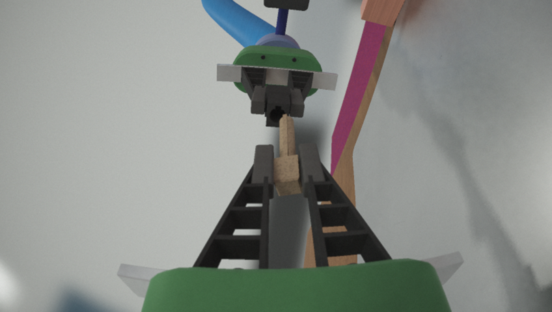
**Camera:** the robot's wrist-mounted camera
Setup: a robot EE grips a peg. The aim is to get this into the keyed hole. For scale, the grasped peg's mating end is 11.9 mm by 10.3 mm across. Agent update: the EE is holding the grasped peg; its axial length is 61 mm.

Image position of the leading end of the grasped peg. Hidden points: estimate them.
[286, 121]
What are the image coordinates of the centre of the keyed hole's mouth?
[277, 115]
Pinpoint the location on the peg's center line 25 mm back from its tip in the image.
[287, 144]
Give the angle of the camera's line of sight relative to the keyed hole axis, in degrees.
25.5
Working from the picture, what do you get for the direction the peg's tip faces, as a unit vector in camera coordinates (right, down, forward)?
[0.00, -0.72, 0.70]
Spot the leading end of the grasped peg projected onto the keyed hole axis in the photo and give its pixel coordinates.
[277, 117]
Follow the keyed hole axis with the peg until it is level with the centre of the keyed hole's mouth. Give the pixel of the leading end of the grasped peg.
[286, 119]
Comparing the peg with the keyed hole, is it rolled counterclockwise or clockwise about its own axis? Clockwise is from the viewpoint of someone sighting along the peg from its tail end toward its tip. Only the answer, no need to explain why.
Counterclockwise
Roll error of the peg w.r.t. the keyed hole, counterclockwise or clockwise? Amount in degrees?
18.2 degrees counterclockwise
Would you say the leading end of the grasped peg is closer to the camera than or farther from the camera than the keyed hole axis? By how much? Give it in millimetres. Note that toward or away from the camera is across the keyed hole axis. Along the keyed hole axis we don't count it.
3 mm farther
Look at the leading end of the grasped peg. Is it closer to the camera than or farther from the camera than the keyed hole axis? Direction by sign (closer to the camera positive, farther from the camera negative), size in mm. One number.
-3
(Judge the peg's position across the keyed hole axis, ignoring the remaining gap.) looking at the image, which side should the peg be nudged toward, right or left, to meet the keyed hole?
left
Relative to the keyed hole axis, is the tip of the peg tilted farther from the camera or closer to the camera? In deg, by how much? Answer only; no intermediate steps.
10.5 degrees closer
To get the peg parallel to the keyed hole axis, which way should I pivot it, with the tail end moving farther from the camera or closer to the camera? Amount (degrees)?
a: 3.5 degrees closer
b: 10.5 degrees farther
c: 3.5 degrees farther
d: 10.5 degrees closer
d
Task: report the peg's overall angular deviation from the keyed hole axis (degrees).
10.6
